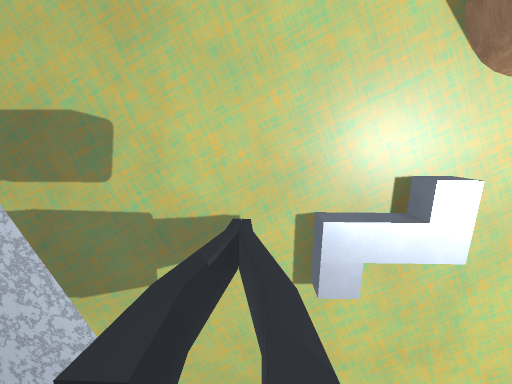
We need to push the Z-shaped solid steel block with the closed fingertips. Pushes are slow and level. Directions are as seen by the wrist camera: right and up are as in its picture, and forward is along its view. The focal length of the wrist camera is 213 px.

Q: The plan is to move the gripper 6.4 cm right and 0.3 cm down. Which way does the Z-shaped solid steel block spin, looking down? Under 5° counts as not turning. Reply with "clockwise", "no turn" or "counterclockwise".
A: no turn

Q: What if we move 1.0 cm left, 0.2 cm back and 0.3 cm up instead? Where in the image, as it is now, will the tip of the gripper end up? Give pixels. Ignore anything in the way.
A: (225, 232)
